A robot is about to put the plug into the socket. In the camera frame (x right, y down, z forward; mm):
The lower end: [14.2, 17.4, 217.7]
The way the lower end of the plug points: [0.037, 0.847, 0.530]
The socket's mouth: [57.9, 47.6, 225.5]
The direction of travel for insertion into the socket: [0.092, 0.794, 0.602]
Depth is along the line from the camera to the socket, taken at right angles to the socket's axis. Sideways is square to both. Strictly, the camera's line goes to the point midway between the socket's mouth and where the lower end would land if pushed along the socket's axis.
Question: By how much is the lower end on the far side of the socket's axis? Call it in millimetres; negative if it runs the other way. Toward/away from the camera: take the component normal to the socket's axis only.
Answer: 7
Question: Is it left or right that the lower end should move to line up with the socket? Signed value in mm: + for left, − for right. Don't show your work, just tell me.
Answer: -42
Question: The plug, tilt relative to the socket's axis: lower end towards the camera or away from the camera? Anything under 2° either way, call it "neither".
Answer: Towards
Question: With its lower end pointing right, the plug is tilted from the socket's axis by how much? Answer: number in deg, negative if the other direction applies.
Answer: -2.4
